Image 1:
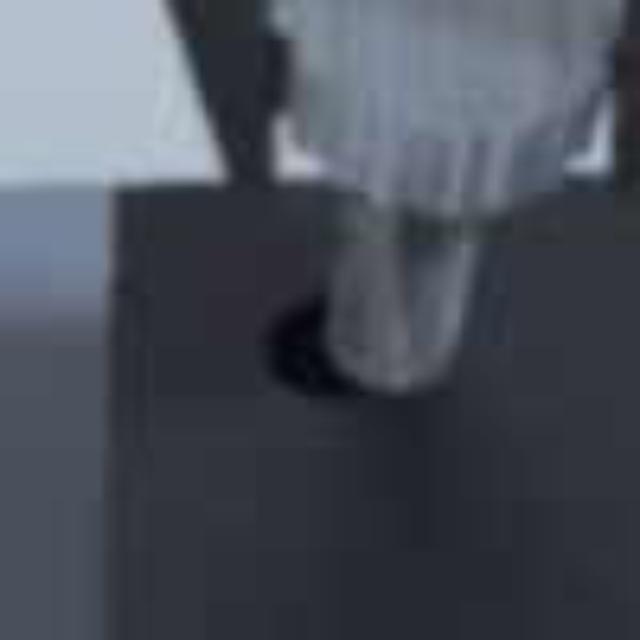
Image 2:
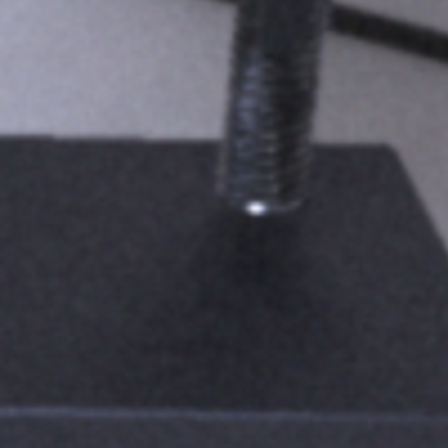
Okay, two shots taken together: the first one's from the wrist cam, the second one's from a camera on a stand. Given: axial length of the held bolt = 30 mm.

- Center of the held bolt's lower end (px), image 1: (391, 342)
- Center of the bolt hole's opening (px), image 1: (328, 347)
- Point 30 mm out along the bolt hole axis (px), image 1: (307, 6)
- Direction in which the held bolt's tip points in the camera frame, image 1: [-0.14, 0.46, 0.88]
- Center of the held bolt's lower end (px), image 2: (260, 194)
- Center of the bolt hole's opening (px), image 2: (261, 194)
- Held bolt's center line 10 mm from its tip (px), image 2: (272, 89)
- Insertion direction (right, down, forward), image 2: [-0.06, 0.91, 0.41]
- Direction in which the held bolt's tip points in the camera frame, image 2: [-0.07, 0.86, 0.51]
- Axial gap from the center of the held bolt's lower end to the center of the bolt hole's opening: 1.5 mm
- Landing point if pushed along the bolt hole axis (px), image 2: (259, 210)
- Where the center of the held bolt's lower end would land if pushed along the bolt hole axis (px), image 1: (391, 356)

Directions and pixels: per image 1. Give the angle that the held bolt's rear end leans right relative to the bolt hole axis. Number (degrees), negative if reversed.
6.7

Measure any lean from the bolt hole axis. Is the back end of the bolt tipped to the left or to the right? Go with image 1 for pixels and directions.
right

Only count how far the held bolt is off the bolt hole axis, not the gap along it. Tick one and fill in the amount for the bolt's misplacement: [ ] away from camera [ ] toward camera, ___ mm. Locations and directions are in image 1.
Toward camera, 0.9 mm

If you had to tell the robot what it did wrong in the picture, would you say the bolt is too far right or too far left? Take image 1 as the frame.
I'd say it's too far right.

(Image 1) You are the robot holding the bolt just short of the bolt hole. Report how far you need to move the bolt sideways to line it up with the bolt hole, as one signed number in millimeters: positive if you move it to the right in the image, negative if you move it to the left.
-4.0 mm

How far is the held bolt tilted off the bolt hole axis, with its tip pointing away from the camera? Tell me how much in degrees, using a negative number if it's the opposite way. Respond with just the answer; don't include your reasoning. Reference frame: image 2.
6.6

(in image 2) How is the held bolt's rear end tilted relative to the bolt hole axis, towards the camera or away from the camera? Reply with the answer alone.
Towards
